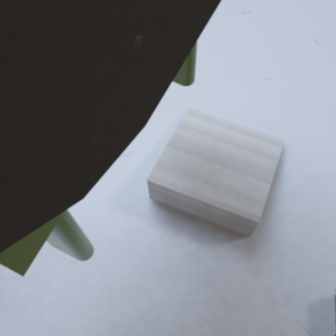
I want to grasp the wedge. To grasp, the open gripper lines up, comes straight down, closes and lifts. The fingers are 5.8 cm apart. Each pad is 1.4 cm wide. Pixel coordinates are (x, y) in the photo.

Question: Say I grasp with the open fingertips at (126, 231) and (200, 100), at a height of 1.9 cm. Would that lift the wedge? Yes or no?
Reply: No
